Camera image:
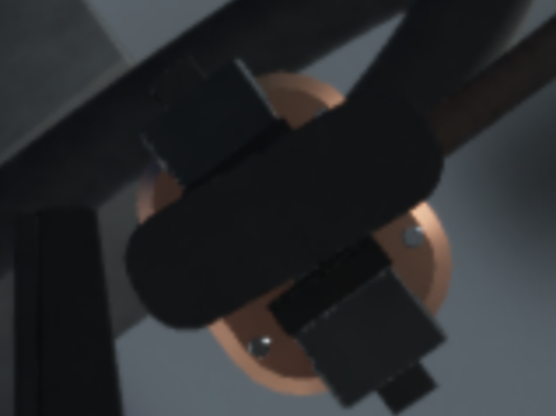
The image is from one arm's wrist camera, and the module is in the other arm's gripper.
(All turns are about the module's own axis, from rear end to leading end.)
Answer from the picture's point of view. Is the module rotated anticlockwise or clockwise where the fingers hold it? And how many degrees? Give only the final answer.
6° clockwise
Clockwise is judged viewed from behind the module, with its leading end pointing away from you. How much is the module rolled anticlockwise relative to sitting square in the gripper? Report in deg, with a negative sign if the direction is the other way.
6
